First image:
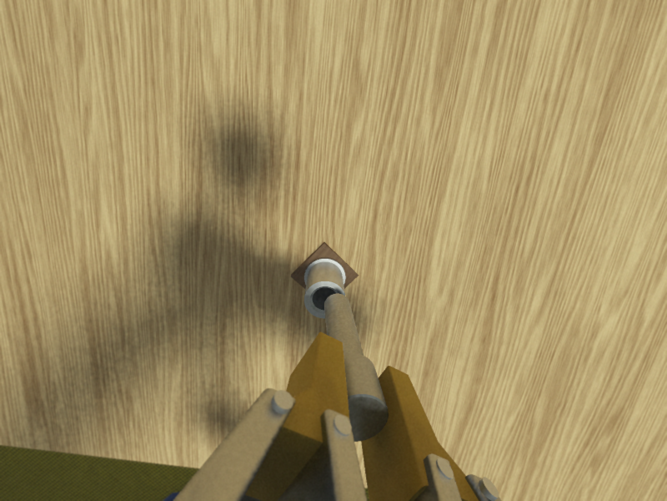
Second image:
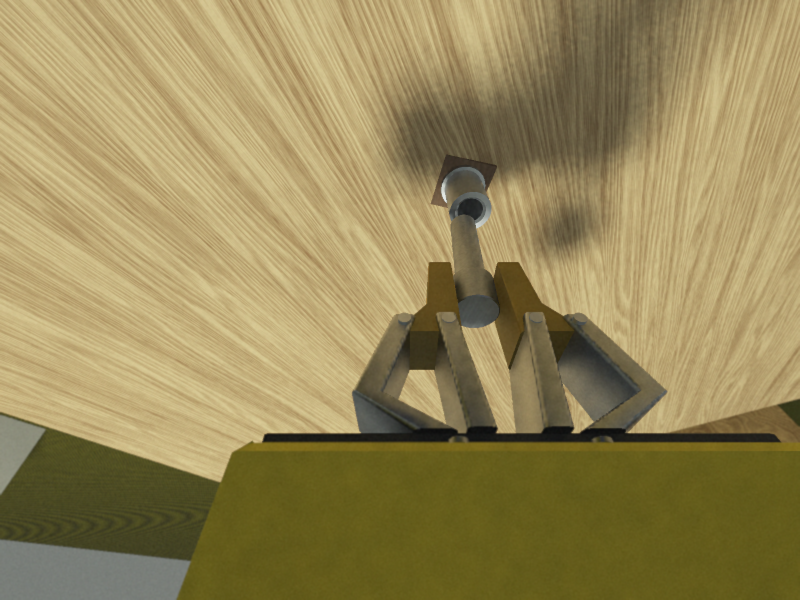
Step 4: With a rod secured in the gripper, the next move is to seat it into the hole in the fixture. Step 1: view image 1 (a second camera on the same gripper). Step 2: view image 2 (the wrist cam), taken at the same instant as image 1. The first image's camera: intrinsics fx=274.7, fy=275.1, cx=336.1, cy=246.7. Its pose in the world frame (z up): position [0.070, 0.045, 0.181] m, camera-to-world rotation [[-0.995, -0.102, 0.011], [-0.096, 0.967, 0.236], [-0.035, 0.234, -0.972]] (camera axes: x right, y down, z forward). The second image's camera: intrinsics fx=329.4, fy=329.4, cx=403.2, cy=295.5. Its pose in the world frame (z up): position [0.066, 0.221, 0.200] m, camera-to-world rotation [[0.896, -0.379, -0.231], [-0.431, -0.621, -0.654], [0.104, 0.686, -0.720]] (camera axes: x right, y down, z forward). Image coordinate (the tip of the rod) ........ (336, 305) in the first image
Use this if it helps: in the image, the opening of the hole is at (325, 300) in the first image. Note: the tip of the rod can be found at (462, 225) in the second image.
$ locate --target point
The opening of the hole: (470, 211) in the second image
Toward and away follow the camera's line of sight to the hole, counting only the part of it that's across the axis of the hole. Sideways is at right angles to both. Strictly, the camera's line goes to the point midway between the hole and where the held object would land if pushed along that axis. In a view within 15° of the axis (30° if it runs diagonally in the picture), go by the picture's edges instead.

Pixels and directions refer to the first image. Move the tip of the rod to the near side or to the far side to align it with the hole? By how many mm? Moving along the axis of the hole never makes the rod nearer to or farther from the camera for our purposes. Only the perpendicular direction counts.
far side, 1 mm
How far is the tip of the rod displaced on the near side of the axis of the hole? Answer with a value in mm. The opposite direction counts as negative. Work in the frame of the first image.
1
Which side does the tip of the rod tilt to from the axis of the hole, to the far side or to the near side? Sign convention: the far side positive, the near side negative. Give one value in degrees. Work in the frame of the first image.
-1
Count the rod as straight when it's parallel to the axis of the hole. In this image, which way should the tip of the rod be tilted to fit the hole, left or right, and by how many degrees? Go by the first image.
Right, 3 degrees
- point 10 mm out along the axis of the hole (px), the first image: (325, 309)
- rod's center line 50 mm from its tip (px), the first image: (349, 374)
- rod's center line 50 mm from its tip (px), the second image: (471, 283)
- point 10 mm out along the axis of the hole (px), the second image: (473, 220)
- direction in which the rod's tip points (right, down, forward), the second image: [0.05, -0.68, 0.73]
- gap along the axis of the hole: 8 mm
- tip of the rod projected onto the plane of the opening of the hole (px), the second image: (461, 218)
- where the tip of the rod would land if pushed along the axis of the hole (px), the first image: (336, 298)
